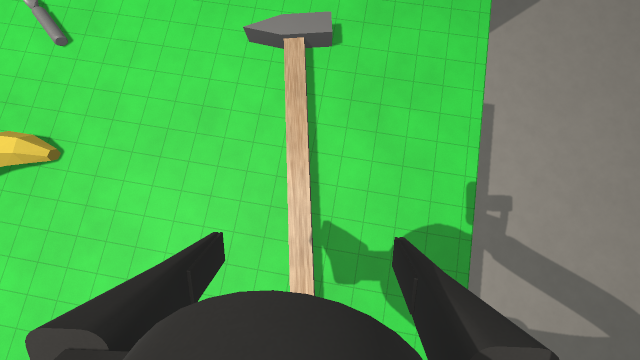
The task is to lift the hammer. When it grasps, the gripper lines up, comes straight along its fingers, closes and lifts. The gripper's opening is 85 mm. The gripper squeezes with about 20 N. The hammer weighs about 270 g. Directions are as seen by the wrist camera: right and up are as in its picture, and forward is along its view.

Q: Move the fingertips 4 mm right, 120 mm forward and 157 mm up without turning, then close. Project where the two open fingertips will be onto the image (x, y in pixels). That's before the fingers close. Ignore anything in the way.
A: [272, 48] and [362, 49]

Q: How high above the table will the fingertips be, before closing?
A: 12 mm

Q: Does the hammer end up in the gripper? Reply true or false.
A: true
